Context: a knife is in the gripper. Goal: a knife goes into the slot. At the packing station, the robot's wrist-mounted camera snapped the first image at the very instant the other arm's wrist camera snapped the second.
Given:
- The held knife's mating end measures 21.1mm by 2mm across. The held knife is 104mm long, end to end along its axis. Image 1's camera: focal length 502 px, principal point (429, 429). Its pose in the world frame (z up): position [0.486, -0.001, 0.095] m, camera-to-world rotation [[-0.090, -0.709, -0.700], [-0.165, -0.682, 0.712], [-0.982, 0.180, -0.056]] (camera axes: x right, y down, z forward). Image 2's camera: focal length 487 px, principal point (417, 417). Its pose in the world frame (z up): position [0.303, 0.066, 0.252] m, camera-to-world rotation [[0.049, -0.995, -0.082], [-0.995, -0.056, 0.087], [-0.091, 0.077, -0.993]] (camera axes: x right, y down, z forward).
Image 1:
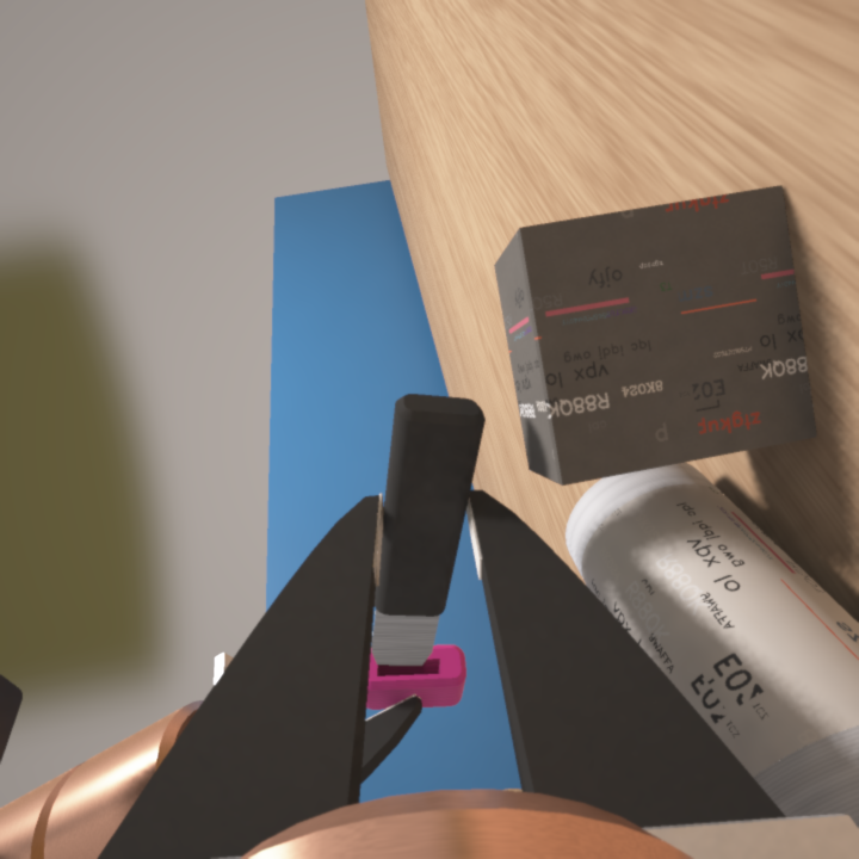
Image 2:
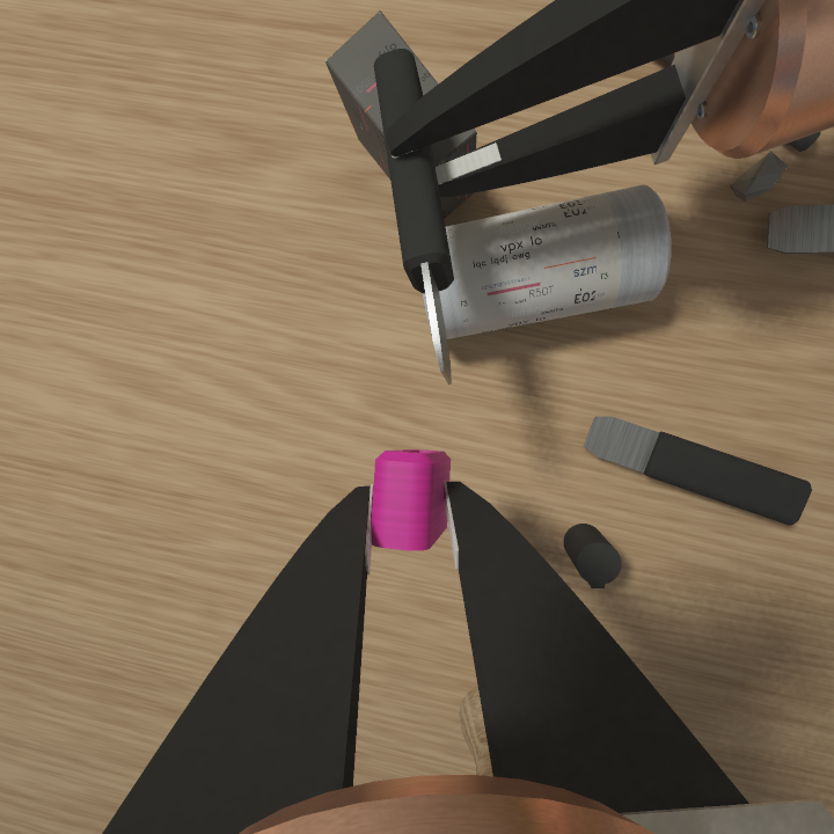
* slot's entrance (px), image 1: (409, 667)
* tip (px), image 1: (399, 663)
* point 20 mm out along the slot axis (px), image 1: (409, 645)
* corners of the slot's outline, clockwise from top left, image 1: (377, 661), (440, 658), (441, 673), (377, 676)
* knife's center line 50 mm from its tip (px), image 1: (416, 561)
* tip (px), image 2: (446, 378)
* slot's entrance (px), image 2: (420, 451)
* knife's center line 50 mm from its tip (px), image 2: (421, 223)
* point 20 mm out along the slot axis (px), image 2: (424, 384)
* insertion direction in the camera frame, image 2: [-0.06, 1.00, -0.04]
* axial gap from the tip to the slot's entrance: 21.8 mm
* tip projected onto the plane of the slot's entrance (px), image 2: (442, 453)
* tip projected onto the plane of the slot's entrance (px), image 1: (400, 686)
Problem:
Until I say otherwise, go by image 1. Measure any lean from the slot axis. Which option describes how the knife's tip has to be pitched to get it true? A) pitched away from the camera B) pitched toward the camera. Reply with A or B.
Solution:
A
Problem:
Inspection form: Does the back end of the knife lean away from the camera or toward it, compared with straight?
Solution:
The back end leans 13.1° away from the camera.
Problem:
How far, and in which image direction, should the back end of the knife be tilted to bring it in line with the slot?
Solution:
6.2° to the left
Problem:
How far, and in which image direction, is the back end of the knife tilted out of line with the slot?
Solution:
6.2° to the right
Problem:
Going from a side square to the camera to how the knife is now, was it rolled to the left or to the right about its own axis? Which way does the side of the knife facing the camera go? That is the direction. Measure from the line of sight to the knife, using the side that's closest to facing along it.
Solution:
right
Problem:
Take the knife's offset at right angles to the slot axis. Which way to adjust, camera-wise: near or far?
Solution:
Far.
